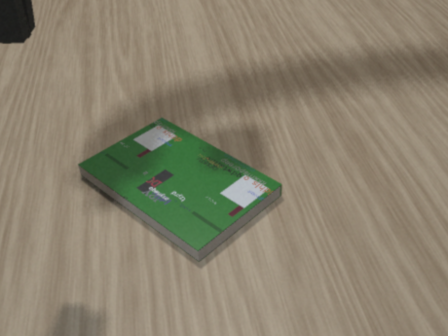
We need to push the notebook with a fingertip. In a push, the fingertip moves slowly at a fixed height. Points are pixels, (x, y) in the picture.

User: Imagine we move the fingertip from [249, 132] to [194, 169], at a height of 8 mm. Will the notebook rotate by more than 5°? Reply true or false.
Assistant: false
